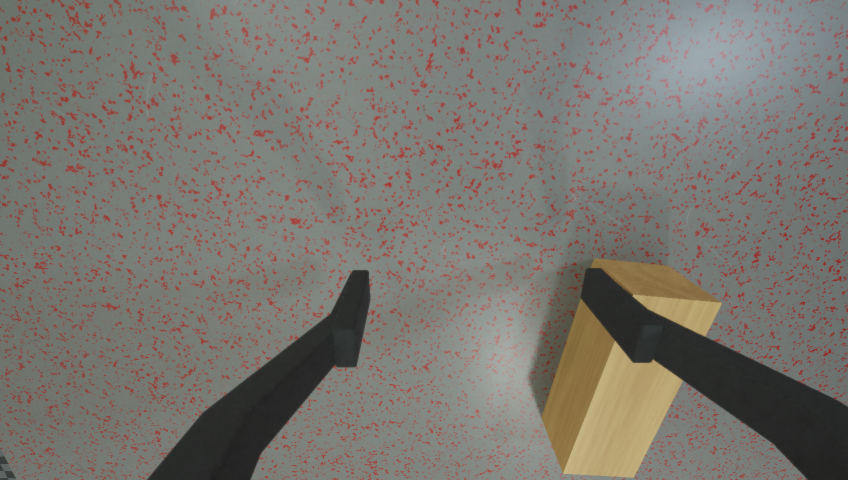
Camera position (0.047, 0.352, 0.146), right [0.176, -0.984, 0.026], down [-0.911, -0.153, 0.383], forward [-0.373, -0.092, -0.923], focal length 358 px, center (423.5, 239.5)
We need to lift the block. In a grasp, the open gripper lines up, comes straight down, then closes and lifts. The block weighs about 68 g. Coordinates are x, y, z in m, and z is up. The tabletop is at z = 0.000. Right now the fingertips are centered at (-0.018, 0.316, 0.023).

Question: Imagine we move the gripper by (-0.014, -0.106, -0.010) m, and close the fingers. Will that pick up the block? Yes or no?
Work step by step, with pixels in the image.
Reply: Open fingertips: (599, 333) and (778, 331)
Their height above the table: 0.013 m
Way in: a finger hits the block at (615, 373).
Answer: No

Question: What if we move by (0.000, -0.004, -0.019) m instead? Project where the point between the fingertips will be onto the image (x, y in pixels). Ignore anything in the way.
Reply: (478, 264)

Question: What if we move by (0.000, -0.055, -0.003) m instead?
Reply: (603, 299)

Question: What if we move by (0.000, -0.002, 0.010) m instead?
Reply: (486, 298)

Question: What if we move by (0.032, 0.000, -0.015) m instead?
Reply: (489, 196)
